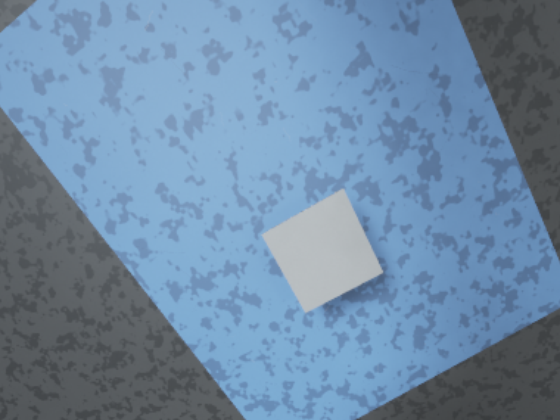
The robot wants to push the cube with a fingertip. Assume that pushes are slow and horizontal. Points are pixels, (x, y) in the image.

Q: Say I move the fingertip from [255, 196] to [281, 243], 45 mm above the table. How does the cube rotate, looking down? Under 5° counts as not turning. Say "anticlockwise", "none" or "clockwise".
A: anticlockwise
